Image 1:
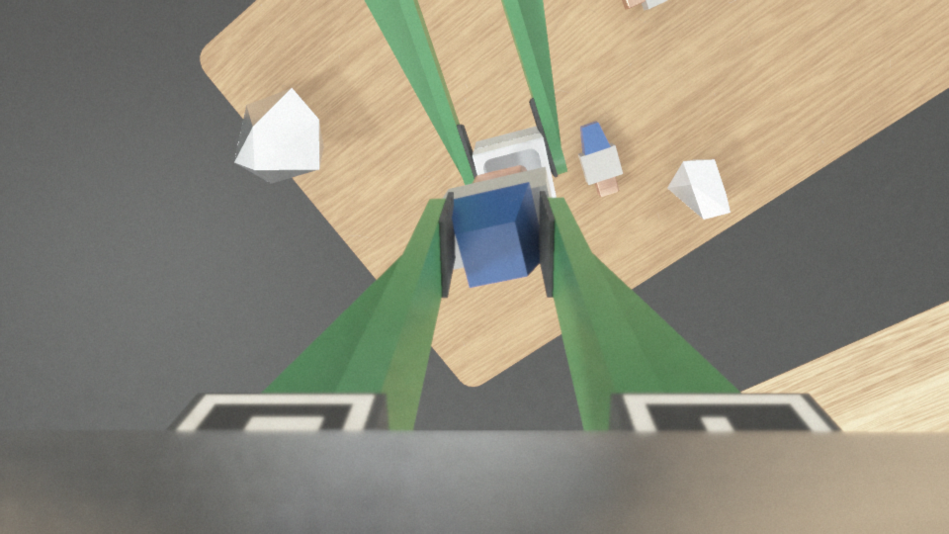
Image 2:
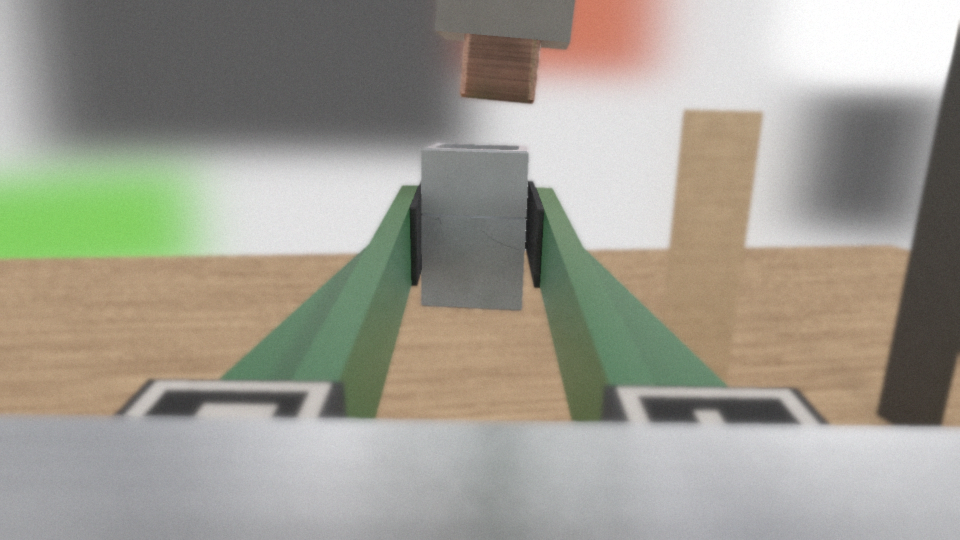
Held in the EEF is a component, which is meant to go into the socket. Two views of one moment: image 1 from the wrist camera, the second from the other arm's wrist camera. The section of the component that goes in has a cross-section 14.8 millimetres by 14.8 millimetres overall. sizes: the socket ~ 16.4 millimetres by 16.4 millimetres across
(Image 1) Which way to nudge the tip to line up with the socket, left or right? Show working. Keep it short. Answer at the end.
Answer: Tip at (505, 195), socket at (515, 181)
Gap along the axis ≈ 9.1 mm
Pushed straight in, it lands at (504, 188)
Its miss has a component of 10.9 px left
Scale that way ≈ 3.45 px/mm
Offset = 10.9 / 3.45 = 3.2 mm
Answer: right
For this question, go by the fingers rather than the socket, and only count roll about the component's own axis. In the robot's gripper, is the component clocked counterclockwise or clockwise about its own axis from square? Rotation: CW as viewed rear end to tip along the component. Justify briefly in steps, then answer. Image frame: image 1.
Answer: Across its tip, its midline runs from (480, 200) to (530, 189)
Square in the fingers, that would run from (480, 195) to (530, 195)
So it's rolled about 13° counterclockwise
Answer: counterclockwise
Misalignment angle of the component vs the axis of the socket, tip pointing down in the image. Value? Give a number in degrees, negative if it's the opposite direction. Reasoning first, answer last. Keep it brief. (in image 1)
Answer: Tip at (505, 195)
50 mm back along its center line: (492, 252)
If it were straight, that would be at (508, 247)
The difference has a component of 4.7 px down in the image
At about 4.78 px/mm, that's 4.7 / 4.78 = 1.0 mm
Its rear end leans asin(1.0 / 50) = 1° that way, so its tip points up in the image
Answer: -1
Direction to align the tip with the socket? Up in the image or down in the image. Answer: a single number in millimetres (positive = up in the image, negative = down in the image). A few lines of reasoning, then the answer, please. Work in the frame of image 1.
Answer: Tip at (505, 195), socket at (515, 181)
Gap along the axis ≈ 9.1 mm
Pushed straight in, it lands at (504, 188)
Its miss has a component of 7.2 px down in the image
Scale that way ≈ 3.42 px/mm
Offset = 7.2 / 3.42 = 2.1 mm
Answer: 2.1
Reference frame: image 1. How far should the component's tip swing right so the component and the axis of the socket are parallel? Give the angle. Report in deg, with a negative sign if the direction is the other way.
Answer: -4
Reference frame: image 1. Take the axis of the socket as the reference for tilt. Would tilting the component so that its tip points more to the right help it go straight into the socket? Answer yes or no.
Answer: no
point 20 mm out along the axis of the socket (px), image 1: (518, 196)
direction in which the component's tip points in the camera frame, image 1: [0.10, -0.34, 0.93]
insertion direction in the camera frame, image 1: [0.03, -0.33, 0.95]
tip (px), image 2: (498, 101)
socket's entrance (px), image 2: (479, 146)
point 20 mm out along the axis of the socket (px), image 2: (481, 43)
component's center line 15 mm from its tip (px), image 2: (505, 22)
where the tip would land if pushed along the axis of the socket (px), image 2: (496, 146)
